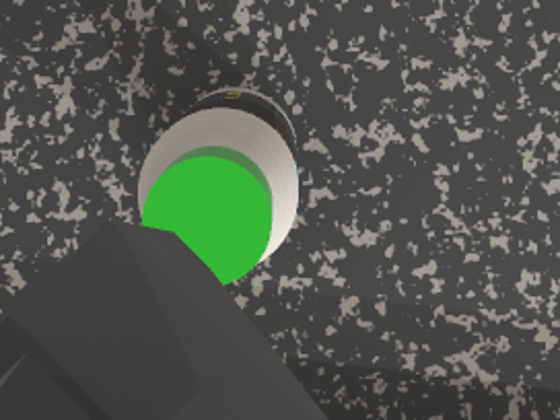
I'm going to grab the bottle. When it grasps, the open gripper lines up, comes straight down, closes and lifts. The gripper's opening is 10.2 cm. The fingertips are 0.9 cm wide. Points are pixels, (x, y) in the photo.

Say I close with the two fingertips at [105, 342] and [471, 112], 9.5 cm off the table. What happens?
A finger catches its edge, and pushes it aside.
